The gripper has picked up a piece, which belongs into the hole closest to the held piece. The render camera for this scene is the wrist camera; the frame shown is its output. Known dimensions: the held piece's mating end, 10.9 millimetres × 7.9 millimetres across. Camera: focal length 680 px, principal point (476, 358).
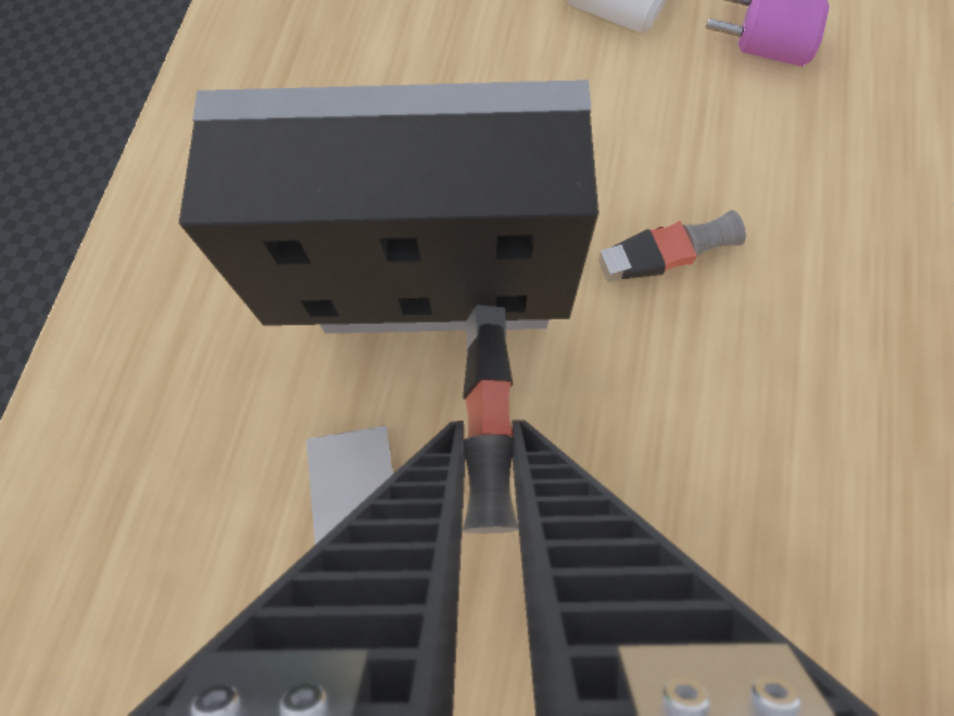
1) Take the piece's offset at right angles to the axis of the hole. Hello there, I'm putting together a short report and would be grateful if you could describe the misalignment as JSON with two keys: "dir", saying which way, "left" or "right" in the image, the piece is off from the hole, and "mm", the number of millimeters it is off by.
{"dir": "left", "mm": 7.0}
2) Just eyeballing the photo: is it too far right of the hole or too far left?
It's too far left.
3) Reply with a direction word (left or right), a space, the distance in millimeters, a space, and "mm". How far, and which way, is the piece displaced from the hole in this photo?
left 7.0 mm
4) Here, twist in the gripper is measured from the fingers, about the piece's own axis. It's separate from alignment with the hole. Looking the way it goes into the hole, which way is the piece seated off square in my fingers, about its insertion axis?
Clockwise
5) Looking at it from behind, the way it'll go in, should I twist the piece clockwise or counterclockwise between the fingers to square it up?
counterclockwise
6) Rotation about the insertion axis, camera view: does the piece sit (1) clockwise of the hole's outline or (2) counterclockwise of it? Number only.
1
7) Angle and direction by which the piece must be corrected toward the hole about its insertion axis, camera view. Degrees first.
16° counterclockwise
